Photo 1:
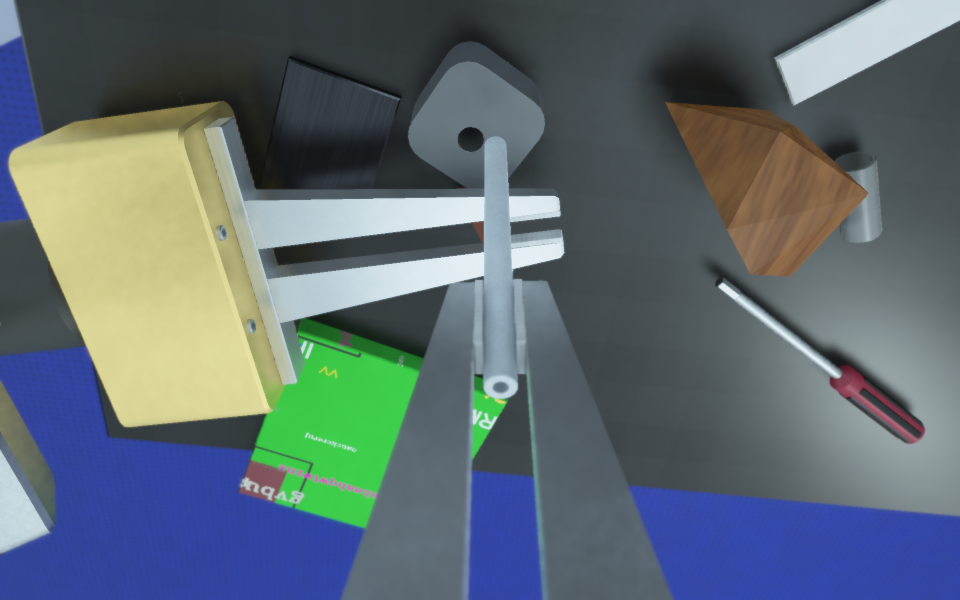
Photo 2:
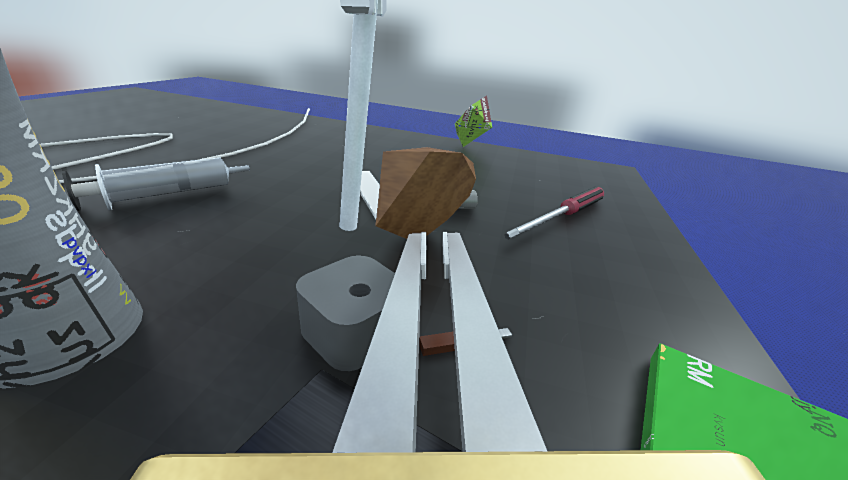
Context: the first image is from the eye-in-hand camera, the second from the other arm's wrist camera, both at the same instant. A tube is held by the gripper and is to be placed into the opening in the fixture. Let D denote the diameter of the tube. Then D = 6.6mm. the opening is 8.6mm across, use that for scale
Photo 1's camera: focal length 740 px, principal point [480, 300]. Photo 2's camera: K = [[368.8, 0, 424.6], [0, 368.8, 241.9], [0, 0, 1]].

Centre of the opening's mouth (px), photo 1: [470, 139]
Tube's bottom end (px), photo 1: [495, 146]
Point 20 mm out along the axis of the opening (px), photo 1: [469, 164]
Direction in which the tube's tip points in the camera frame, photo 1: [0.01, -0.63, 0.78]
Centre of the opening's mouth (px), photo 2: [360, 289]
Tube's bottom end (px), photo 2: [348, 226]
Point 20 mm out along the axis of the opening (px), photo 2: [360, 246]
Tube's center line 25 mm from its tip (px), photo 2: [353, 164]
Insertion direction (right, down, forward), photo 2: [-0.09, 0.86, 0.50]
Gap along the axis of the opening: 23 mm
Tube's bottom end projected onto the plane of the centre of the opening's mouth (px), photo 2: [349, 275]
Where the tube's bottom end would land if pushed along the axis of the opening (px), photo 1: [494, 118]

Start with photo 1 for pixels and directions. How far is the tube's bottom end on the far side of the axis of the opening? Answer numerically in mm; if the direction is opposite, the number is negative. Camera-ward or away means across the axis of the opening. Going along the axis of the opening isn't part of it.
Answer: -7

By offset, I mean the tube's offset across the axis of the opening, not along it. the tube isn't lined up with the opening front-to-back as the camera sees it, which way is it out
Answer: forward, toward the camera

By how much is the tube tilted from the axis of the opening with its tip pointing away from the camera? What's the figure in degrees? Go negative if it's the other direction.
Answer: -5.0

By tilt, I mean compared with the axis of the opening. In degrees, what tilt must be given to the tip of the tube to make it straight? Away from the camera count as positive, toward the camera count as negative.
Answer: +5.0°

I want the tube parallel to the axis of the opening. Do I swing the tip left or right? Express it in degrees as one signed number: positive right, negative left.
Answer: 0.2

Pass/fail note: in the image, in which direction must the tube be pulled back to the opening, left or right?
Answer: Left

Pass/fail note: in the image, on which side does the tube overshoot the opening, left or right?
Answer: Right

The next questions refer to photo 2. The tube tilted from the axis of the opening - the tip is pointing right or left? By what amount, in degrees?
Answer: 4.8° left

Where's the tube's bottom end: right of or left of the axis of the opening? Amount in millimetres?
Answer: 4 mm left
